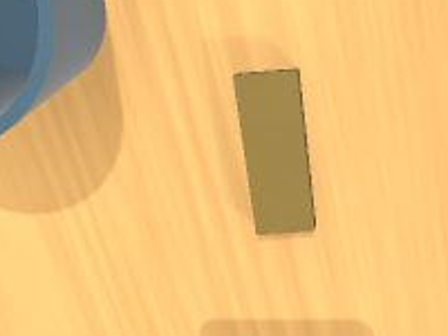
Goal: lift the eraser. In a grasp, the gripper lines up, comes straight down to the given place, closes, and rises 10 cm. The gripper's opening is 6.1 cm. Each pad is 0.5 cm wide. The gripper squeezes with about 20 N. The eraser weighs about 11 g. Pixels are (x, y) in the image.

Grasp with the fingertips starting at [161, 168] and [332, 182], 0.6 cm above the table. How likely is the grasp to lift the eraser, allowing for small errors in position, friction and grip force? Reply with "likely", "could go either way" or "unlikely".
likely
